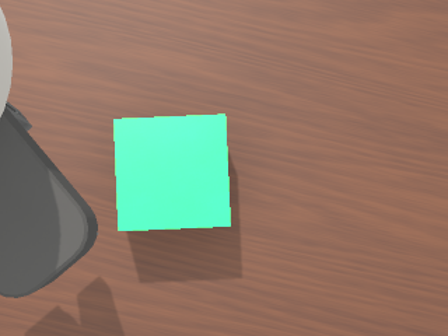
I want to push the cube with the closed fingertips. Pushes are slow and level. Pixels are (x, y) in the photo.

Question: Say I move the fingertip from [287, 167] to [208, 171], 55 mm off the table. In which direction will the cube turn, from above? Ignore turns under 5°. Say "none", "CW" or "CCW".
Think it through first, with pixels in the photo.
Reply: In the photo, it goes mostly left.
The center of mass is at [172, 175].
The push's line passes through the center of mass.
Pushing left, through the center of mass, slides it with almost no turn.
Answer: none
